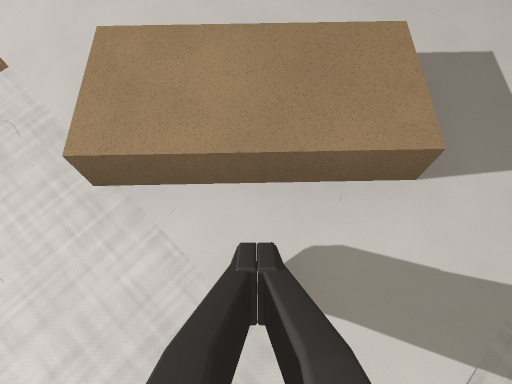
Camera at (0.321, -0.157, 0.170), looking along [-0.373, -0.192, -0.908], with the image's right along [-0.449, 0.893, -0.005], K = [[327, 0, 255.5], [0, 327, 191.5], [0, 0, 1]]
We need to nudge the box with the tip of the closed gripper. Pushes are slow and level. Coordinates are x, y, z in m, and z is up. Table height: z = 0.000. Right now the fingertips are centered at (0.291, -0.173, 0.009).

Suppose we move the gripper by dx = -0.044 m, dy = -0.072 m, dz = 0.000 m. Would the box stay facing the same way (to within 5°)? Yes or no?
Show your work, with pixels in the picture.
The push goes from (257, 267) to (181, 143).
In the picture, it goes mostly up.
The center of mass is at (253, 101). Projected to the push's height, it's at (253, 109).
The push's line passes left of the center of mass.
Pushing up, left of the center of mass, turns it clockwise.
Answer: No
